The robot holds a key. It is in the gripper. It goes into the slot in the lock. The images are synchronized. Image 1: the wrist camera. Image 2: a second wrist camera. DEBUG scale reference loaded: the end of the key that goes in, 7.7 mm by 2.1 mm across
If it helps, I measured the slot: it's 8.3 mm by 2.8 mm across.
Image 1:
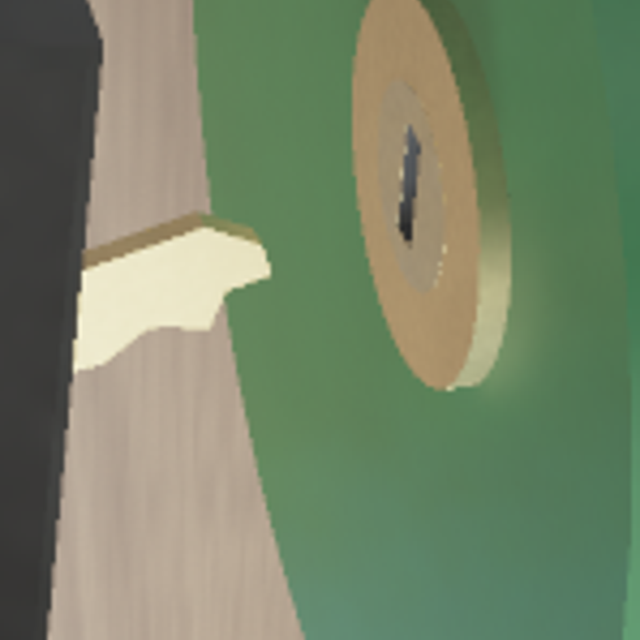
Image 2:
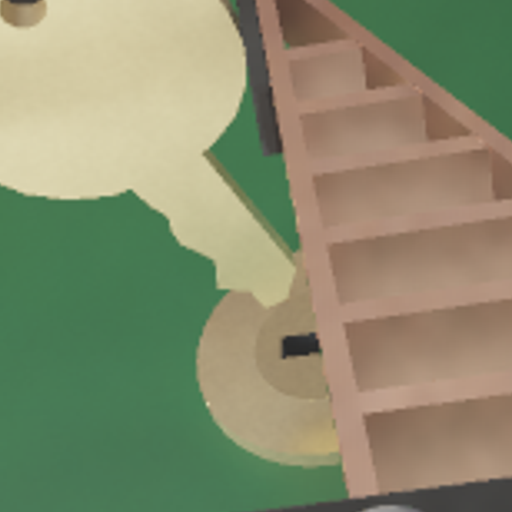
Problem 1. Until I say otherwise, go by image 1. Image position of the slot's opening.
x=409, y=186
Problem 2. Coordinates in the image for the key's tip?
x=262, y=251
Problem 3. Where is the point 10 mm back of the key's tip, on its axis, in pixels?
x=111, y=304
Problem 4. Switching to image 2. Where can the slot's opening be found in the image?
x=321, y=342
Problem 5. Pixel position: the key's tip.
x=274, y=295
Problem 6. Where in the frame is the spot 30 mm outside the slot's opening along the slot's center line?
x=240, y=118
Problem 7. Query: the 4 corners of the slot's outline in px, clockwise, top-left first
x=280, y=337, x=361, y=325, x=363, y=347, x=280, y=359
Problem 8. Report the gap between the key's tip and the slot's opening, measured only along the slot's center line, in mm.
10
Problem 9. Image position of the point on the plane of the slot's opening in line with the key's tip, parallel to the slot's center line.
x=299, y=363
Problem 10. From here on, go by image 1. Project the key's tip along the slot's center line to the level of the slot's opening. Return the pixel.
x=417, y=234
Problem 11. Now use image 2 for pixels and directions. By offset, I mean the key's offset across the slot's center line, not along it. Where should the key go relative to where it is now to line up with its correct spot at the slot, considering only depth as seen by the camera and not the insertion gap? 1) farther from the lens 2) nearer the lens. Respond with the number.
1
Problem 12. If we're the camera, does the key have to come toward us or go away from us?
away from us
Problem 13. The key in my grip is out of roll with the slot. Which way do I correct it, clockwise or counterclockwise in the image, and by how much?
Clockwise, by 7°.
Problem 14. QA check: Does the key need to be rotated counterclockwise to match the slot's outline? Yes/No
No
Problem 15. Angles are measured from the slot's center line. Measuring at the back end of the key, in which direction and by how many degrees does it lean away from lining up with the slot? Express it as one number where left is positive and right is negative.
+15°
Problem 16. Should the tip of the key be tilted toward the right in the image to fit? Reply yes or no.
no
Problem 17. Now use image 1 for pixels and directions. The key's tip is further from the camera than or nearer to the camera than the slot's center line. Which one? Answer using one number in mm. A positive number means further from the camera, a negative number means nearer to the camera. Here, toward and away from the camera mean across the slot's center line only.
0
